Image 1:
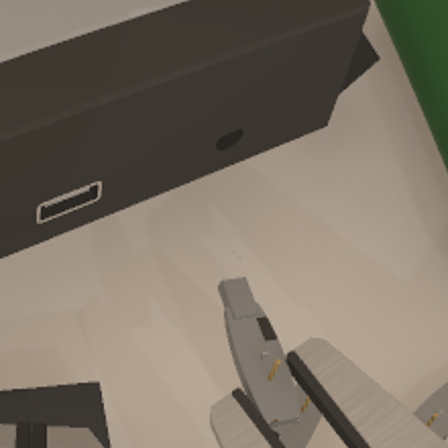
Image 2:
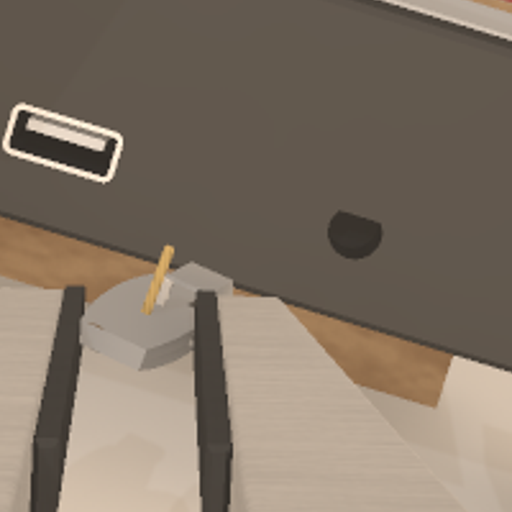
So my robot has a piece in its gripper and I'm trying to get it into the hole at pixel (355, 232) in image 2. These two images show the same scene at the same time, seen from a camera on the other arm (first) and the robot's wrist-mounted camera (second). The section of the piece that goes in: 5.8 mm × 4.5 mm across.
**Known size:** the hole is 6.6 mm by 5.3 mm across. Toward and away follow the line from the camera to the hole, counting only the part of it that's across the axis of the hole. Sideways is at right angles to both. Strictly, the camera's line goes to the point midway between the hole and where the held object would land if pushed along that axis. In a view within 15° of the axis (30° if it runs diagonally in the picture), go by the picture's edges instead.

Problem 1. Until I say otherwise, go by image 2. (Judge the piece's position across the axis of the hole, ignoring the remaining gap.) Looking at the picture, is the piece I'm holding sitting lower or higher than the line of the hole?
higher
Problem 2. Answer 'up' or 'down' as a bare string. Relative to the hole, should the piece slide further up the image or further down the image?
down
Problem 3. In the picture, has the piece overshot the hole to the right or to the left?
It has overshot to the left.
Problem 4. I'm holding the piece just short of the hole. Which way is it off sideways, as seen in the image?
Left.
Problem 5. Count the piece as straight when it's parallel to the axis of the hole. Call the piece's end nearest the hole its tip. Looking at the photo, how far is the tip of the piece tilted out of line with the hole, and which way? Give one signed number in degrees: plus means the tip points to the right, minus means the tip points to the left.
14°
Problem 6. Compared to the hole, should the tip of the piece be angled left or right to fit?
Left.
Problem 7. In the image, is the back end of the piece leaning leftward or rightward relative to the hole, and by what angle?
Leftward, 14°
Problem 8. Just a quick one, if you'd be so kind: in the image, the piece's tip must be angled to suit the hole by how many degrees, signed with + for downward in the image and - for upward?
-6°
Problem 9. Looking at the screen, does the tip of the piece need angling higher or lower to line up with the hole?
Higher
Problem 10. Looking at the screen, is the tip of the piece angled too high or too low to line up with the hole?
Too low
